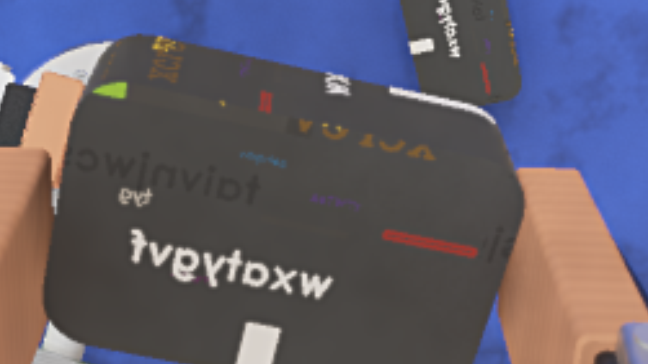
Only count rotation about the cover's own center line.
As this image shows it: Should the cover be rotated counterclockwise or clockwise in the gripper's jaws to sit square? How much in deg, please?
11 degrees counterclockwise
